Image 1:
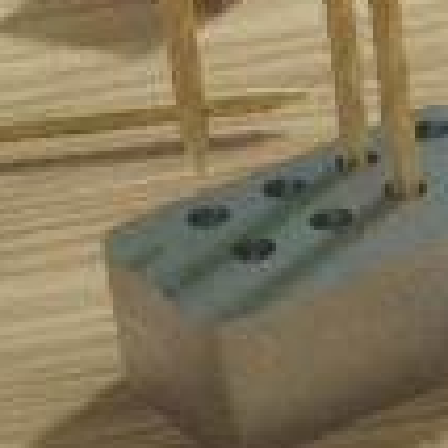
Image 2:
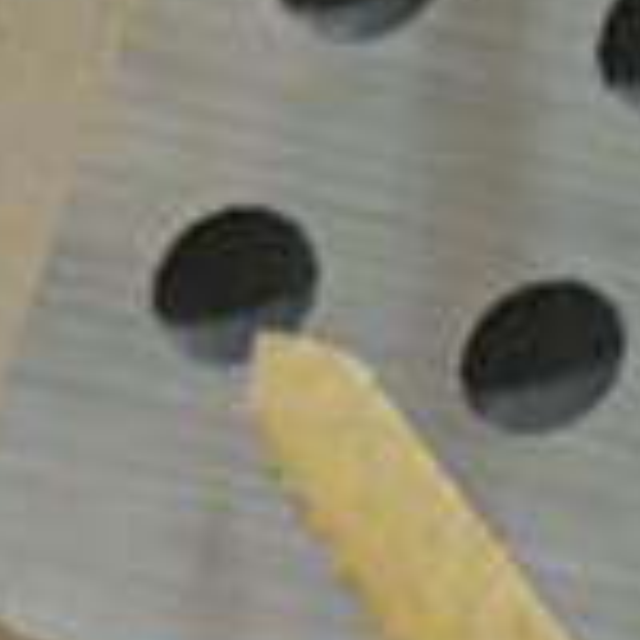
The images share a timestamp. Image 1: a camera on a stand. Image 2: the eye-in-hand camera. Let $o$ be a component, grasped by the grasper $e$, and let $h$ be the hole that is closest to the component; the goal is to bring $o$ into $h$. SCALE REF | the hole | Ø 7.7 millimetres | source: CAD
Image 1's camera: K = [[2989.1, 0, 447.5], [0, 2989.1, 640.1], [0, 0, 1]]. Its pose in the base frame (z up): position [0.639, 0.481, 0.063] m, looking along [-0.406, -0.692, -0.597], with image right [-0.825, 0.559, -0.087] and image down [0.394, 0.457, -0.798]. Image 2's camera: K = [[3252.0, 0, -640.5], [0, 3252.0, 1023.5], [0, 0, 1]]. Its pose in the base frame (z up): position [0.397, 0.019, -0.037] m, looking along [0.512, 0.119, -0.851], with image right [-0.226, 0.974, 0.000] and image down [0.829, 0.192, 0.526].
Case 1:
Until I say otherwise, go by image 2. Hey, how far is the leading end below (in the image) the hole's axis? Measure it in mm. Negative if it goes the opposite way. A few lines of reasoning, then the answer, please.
Leading end at (263, 340), hole at (234, 286)
Gap along the axis ≈ 7.9 mm
Pushed straight in, it lands at (223, 281)
Its miss has a component of 5.5 px up in the image
Scale that way ≈ 21.32 px/mm
Offset = 5.5 / 21.32 = 0.3 mm
Final answer: -0.3
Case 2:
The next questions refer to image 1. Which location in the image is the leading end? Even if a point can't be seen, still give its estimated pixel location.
(201, 175)
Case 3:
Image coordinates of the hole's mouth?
(208, 217)
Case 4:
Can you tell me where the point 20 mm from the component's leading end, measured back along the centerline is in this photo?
(185, 67)
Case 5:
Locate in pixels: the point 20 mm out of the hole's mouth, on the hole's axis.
(192, 112)
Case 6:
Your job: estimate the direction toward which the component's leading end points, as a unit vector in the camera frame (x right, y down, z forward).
[0.08, 0.80, 0.60]
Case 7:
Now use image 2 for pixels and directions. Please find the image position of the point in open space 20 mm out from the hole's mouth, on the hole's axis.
(346, 449)
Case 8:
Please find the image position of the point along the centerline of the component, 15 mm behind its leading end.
(352, 469)
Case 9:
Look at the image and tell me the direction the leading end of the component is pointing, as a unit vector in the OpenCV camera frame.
[0.00, -0.52, 0.85]
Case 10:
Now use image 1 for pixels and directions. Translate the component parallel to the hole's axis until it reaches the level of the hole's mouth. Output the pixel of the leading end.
(207, 215)
